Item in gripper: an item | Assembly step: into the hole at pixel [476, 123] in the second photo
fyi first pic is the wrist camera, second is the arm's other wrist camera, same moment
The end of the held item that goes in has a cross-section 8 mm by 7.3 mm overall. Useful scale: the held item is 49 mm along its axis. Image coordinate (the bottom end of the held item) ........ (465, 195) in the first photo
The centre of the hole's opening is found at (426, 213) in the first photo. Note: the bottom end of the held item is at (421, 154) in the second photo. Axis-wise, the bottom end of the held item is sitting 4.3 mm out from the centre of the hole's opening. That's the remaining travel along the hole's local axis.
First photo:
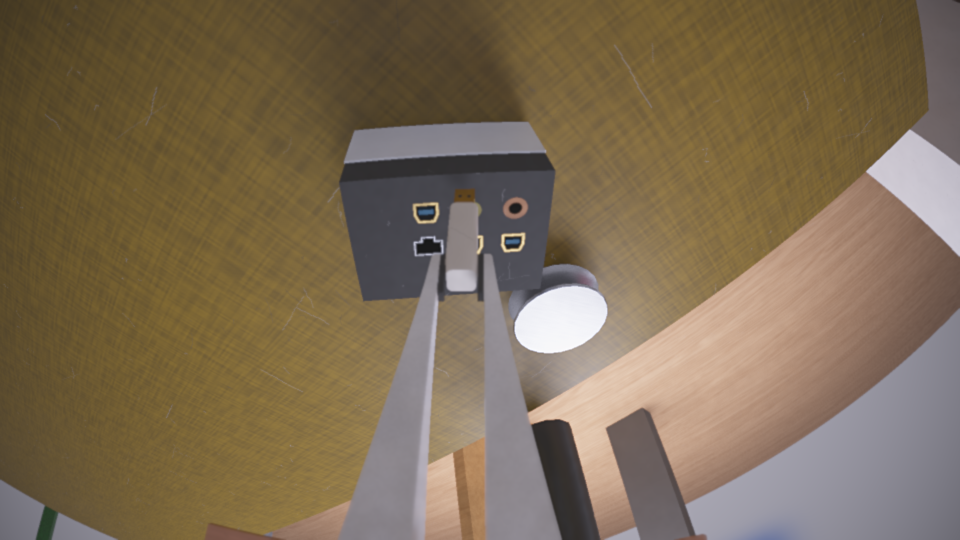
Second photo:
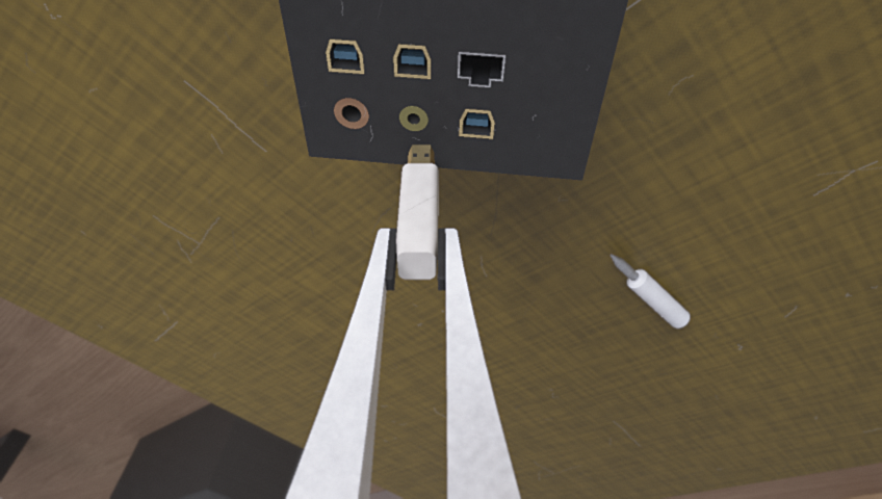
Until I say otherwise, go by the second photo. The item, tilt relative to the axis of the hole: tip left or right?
Left
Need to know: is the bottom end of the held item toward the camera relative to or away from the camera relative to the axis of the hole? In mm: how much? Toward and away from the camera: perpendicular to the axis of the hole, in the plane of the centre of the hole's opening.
Away, 12.0 mm
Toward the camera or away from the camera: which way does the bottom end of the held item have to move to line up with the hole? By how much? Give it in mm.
Toward, 12.0 mm
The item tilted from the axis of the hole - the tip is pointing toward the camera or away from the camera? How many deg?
Away, 4°
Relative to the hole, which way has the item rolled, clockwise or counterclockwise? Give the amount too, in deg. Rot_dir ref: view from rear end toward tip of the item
Counterclockwise, 1°
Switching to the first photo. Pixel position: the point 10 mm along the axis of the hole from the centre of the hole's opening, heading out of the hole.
(426, 226)
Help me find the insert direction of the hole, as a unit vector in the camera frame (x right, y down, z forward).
[-0.12, -0.64, 0.76]
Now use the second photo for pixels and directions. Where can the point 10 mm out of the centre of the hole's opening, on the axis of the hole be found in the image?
(474, 143)
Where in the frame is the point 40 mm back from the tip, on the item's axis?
(417, 241)
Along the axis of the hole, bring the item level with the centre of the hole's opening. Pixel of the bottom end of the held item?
(423, 146)
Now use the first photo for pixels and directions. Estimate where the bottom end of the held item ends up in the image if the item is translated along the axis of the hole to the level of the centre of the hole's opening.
(464, 190)
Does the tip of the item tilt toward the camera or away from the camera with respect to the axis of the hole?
Toward
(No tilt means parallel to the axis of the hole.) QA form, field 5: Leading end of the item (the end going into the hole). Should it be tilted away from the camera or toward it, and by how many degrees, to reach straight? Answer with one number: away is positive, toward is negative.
3°
